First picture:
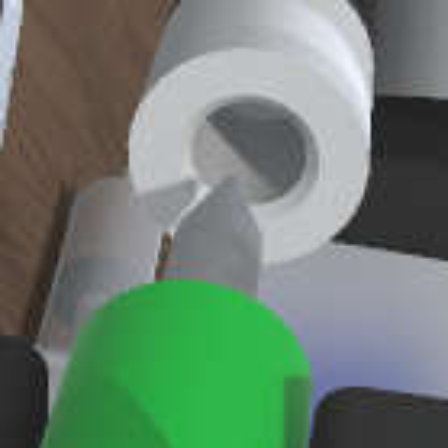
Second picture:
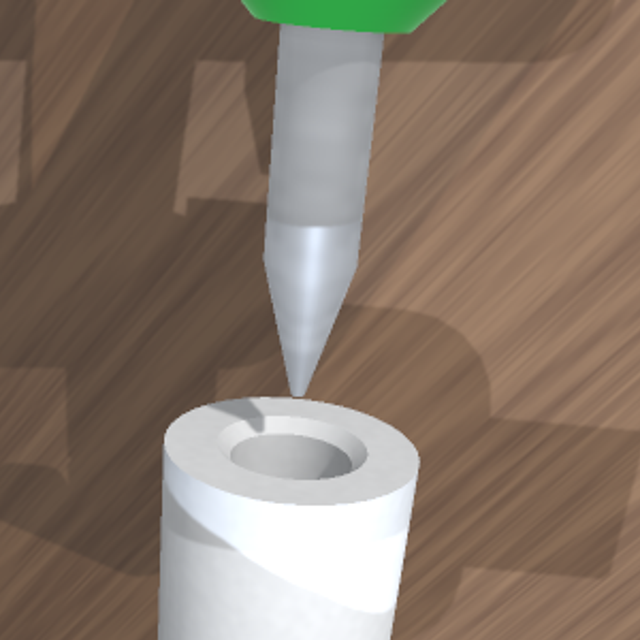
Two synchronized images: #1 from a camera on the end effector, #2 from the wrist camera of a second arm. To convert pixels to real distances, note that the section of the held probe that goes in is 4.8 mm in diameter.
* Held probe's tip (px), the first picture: (231, 181)
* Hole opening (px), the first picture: (247, 160)
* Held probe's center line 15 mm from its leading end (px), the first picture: (201, 325)
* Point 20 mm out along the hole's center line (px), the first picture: (211, 351)
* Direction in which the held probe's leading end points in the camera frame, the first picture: [0.10, -0.47, 0.87]
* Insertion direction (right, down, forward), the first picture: [0.10, -0.47, 0.88]
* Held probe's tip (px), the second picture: (297, 394)
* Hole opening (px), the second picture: (292, 446)
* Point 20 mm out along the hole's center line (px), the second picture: (331, 44)
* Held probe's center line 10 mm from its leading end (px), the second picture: (315, 204)
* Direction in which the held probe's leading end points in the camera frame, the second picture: [-0.08, 0.85, 0.51]
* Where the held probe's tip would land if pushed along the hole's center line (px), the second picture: (293, 441)
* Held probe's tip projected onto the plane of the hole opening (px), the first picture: (235, 159)
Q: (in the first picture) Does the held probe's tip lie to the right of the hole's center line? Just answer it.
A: No
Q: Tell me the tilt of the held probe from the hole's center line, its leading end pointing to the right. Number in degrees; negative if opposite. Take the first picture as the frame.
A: 0
